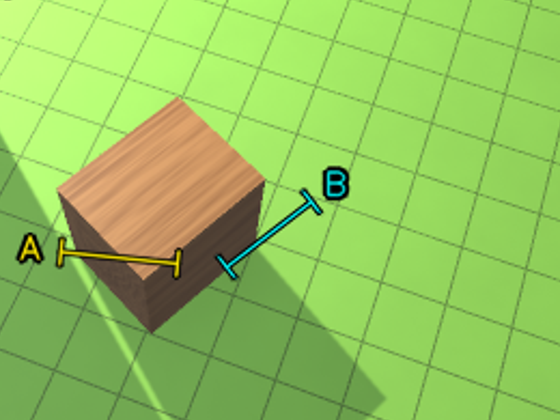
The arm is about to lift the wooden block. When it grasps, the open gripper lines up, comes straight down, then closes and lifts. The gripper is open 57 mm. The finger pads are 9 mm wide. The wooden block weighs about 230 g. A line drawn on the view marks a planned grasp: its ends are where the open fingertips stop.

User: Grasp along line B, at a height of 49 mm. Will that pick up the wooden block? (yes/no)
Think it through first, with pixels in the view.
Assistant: Open fingertips: [226, 267] and [311, 201]
Way in: clear.
Between the pads: nothing. They close 8 mm to the side of it.
Answer: no
